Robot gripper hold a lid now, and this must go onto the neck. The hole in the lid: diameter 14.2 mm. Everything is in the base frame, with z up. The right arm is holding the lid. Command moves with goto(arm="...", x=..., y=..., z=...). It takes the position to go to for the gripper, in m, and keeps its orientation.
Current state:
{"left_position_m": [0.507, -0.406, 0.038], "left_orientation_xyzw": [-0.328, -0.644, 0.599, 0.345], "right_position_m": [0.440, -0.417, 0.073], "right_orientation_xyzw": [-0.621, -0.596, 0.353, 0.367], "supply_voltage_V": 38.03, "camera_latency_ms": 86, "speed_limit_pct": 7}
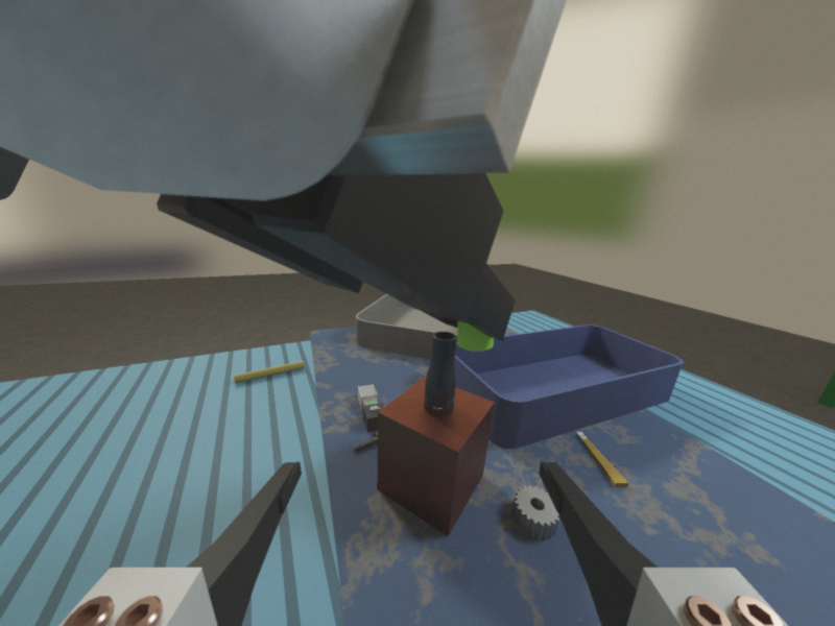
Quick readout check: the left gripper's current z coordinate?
0.038
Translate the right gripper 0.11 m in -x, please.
goto(arm="right", x=0.330, y=-0.417, z=0.073)
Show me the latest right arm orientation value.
[-0.621, -0.596, 0.353, 0.367]
